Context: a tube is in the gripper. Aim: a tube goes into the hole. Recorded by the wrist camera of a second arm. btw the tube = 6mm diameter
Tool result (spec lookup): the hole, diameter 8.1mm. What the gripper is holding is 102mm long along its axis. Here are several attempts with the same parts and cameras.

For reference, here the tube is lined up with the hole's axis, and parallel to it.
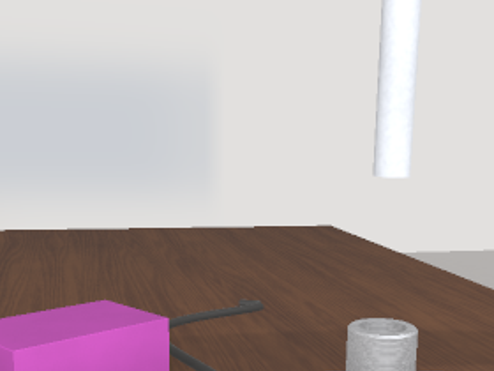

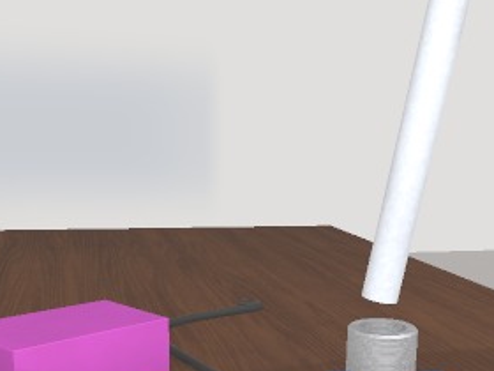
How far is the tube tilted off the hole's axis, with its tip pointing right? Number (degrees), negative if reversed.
-10
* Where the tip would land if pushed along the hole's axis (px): x=377, y=330

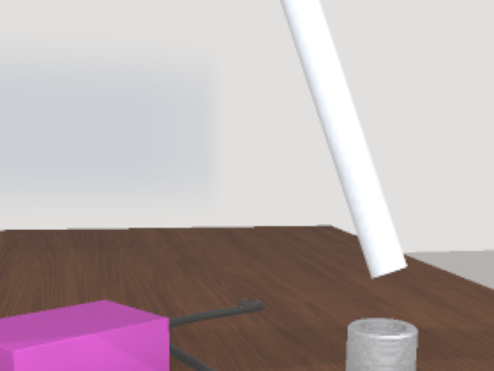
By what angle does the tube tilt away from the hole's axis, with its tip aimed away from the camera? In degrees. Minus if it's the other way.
-12
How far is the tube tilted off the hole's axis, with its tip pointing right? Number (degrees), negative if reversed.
+21
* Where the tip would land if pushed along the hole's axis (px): x=385, y=333
